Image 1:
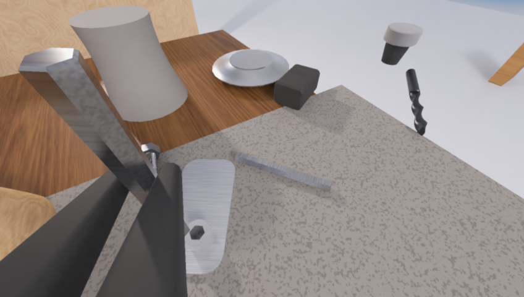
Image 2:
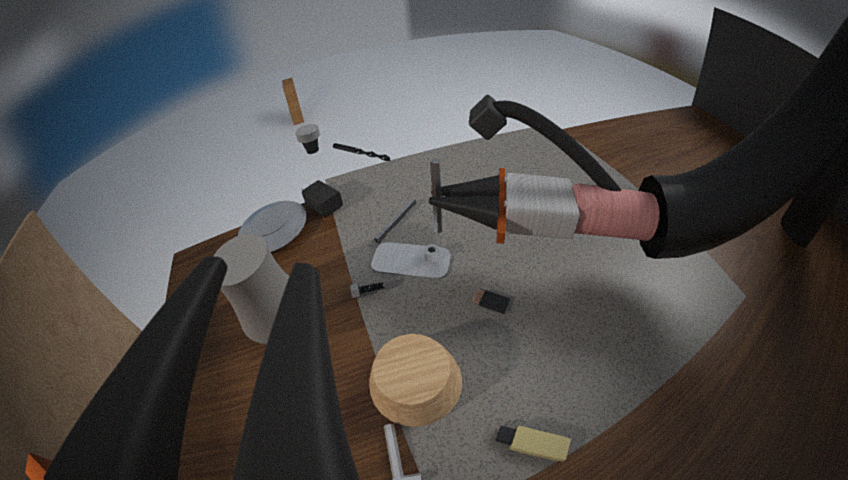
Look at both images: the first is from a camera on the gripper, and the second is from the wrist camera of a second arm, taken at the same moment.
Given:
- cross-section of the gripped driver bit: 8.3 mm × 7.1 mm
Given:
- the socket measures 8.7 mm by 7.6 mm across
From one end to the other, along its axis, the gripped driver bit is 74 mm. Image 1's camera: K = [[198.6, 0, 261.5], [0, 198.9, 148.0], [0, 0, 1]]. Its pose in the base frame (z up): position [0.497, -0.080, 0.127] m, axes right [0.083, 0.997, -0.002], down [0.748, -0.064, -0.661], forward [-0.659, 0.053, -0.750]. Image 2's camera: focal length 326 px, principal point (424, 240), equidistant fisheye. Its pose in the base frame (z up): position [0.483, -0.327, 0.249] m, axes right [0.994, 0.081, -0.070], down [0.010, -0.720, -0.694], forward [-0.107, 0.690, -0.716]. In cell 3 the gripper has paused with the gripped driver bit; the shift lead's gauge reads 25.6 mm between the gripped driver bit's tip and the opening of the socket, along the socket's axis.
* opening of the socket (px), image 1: (197, 232)
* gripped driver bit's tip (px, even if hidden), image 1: (181, 230)
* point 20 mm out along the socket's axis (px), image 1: (186, 218)
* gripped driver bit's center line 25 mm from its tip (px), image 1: (161, 203)
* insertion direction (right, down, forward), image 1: [0.00, 0.66, 0.75]
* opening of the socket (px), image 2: (431, 249)
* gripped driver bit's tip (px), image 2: (438, 230)
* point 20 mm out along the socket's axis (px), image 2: (430, 235)
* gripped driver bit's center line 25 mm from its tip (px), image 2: (437, 209)
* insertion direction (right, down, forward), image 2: [0.07, 0.69, 0.72]
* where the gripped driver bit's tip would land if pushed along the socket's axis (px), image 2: (439, 249)
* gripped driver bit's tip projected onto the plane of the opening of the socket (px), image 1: (195, 247)
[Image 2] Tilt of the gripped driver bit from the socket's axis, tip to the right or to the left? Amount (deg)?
0 degrees
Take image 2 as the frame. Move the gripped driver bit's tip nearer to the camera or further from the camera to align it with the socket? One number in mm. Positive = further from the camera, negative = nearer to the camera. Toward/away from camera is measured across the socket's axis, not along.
0.4
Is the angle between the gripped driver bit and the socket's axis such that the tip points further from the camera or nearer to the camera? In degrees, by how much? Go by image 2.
nearer, 2 degrees
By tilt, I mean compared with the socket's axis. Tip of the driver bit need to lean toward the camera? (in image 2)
No
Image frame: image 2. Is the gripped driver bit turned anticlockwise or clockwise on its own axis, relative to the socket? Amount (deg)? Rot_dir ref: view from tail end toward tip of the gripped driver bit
0 degrees
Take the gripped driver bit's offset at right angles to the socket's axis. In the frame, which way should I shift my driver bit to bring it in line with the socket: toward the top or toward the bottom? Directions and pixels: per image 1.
top
